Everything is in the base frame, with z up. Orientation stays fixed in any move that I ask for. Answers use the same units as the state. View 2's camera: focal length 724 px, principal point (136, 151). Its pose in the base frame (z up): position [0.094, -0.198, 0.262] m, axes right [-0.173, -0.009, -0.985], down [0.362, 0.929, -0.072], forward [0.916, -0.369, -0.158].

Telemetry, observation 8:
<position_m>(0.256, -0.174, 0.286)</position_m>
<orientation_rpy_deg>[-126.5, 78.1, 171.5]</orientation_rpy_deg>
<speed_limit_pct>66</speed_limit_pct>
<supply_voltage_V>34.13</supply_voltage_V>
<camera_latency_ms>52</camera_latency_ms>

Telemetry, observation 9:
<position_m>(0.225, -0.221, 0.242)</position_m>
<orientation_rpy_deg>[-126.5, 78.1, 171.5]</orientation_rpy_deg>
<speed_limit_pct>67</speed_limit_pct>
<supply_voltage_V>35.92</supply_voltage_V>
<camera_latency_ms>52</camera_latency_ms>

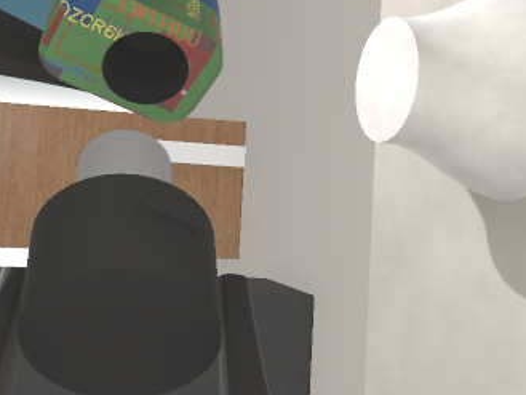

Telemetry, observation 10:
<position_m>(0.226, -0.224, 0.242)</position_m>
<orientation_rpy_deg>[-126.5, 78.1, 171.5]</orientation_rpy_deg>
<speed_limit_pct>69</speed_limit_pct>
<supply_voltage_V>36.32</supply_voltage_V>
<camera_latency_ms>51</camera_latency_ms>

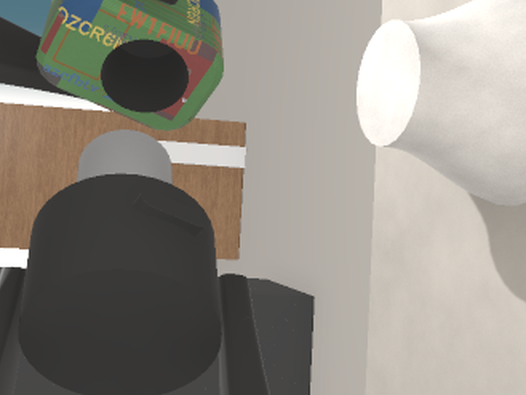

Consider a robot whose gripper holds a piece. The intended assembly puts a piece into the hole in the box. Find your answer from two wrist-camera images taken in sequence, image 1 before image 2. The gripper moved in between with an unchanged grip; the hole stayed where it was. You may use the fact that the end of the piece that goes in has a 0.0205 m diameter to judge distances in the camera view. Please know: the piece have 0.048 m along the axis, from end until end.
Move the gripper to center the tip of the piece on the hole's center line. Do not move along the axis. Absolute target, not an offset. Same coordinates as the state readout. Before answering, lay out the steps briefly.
Now at (0.226, -0.224, 0.242)
Move by (-0.007, -0.003, -0.002)
x: 0.226 - 0.007 = 0.219
y: -0.224 - 0.003 = -0.227
z: 0.242 - 0.002 = 0.240
Final answer: (0.219, -0.227, 0.240)
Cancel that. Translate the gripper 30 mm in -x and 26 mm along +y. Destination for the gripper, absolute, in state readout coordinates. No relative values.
(0.196, -0.198, 0.242)
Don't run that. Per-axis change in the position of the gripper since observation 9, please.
(0.001, -0.003, 0.000)
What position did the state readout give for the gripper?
(0.226, -0.224, 0.242)
